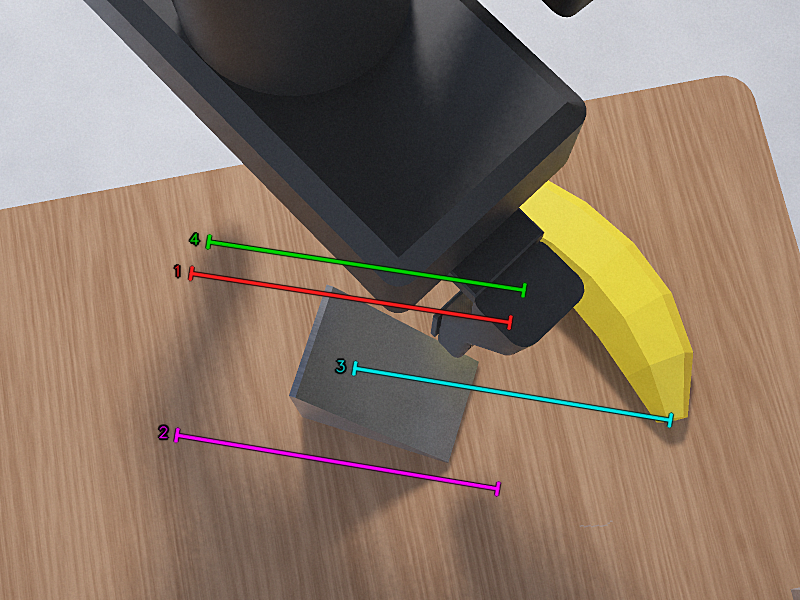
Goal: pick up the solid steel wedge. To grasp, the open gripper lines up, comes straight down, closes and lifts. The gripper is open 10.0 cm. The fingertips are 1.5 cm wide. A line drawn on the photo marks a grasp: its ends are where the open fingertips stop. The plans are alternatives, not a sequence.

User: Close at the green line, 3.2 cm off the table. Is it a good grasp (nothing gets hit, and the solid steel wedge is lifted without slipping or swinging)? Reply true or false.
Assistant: false

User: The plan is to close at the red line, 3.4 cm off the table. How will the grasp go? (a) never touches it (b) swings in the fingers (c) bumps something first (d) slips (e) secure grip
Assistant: b
